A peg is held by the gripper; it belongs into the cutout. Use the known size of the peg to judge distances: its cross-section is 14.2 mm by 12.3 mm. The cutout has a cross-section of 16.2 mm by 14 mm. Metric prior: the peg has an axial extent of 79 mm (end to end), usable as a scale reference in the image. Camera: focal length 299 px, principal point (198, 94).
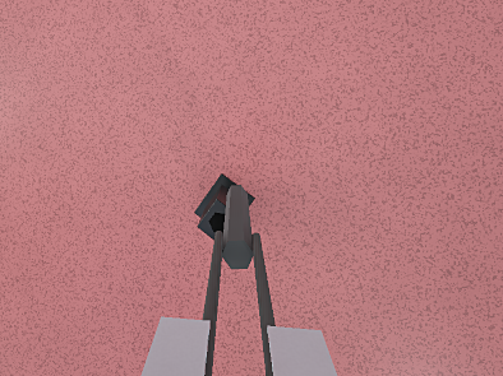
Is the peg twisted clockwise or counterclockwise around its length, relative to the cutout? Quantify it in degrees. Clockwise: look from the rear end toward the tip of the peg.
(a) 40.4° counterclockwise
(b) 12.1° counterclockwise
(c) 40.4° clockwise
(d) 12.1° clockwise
b

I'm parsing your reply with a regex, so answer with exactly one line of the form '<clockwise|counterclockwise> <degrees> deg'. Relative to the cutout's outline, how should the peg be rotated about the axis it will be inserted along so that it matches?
clockwise 12.1 deg

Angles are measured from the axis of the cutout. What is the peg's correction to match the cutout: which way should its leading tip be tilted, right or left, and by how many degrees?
Right, 2.9 degrees

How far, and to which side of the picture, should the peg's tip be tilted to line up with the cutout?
2.9° to the right

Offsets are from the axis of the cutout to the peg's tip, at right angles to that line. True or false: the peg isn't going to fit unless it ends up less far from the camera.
False
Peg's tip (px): (237, 194)
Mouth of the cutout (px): (219, 223)
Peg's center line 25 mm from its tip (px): (237, 207)
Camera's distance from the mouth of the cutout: 23.0 cm
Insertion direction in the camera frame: [0.17, 0.03, 0.98]
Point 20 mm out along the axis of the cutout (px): (216, 235)
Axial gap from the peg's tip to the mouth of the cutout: 2.4 mm
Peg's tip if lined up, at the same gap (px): (219, 224)
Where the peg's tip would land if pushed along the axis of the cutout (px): (237, 193)
